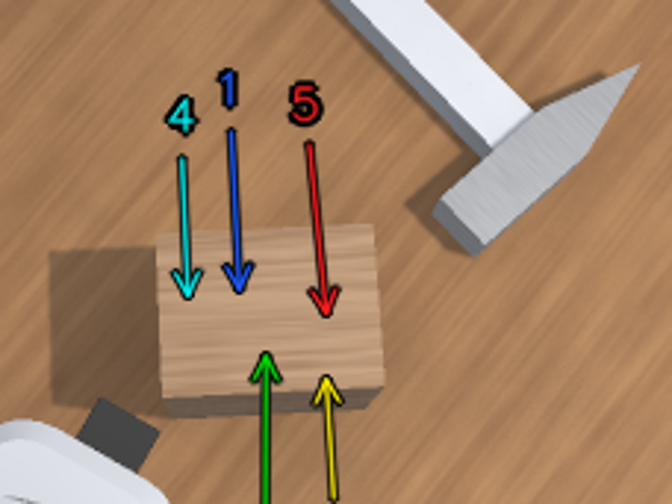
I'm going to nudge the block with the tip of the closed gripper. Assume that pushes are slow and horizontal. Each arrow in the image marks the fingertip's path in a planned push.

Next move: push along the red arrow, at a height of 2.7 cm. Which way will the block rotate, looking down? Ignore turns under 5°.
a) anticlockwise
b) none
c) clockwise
c
